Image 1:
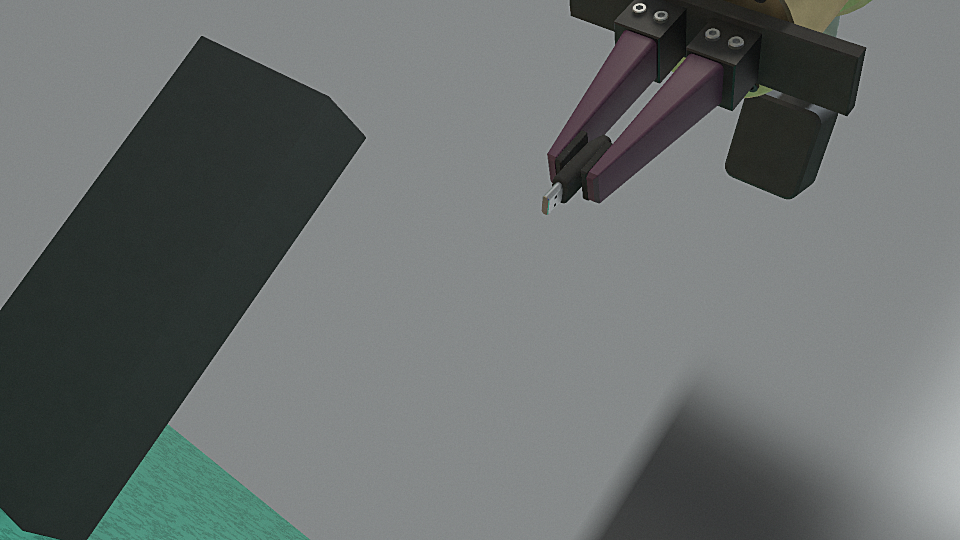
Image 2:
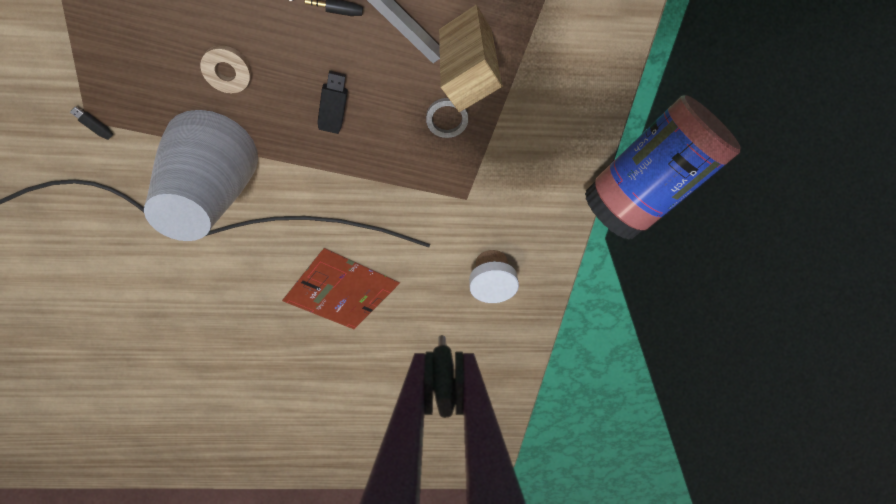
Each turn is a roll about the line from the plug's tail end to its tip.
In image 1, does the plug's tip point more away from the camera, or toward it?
Toward
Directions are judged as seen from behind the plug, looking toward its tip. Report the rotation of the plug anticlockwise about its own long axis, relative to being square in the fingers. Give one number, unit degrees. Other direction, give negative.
9
